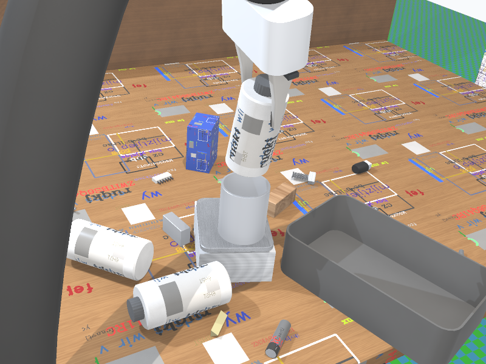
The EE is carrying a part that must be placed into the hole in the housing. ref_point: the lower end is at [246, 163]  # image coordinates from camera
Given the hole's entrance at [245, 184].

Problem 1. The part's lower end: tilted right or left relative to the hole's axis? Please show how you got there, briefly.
Lower end at [246, 163]
50 mm back along its center line: [255, 131]
If it were straight, that would be at [250, 126]
The difference has a component of 4.9 px right
At about 0.86 px/mm, that's 4.9 / 0.86 = 5.7 mm
Its top leans asin(5.7 / 50) = 7° that way, so its lower end points left
=> left
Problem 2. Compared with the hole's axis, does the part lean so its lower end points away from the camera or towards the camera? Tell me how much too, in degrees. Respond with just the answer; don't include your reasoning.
away, 9 degrees
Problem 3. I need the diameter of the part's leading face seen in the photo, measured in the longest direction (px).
41 px
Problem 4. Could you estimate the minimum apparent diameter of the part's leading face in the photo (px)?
26 px
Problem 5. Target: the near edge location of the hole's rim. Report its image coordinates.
[244, 196]
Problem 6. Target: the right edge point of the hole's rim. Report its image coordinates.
[268, 186]
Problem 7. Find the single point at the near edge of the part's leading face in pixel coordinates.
[245, 176]
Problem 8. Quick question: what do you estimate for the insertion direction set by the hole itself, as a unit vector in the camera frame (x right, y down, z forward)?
[-0.09, 0.84, 0.54]
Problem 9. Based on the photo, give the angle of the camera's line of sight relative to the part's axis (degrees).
50 degrees
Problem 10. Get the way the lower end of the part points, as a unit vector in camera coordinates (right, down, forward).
[-0.19, 0.72, 0.66]
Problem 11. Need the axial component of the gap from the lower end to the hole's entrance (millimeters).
31.7 mm
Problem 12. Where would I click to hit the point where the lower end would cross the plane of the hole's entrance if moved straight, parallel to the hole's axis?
[244, 185]
